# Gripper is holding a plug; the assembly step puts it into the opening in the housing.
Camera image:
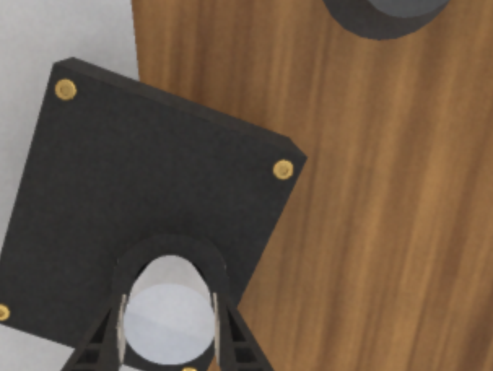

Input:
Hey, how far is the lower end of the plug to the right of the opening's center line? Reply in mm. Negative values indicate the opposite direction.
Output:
0.1

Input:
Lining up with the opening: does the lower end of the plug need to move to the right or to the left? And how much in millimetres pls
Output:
0.1 mm left

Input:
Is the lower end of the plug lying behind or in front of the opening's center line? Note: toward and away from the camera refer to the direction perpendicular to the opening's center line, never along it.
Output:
in front

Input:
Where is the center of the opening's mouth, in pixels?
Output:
(170, 289)

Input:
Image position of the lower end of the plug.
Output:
(170, 281)

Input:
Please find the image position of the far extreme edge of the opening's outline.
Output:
(169, 321)

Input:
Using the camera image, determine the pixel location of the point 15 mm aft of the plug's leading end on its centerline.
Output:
(169, 305)

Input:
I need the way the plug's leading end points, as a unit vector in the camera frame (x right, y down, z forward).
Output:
[0.05, -0.36, 0.93]

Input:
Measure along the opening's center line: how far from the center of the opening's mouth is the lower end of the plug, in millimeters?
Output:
3.9 mm

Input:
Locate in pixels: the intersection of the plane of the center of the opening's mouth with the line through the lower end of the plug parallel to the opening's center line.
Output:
(170, 275)

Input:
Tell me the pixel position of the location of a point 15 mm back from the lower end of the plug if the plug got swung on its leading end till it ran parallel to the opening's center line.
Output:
(169, 305)
